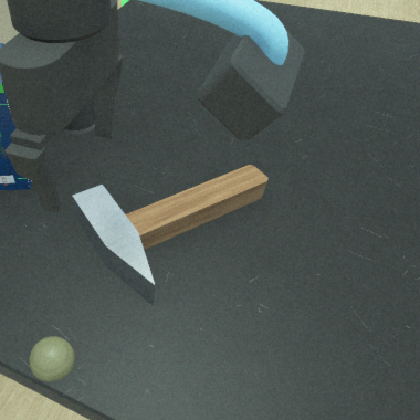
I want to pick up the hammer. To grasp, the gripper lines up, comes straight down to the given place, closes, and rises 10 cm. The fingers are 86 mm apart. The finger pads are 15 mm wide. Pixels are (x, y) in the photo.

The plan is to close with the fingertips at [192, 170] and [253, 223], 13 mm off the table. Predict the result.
It swings in the fingers, since they grip too far from its center of mass.
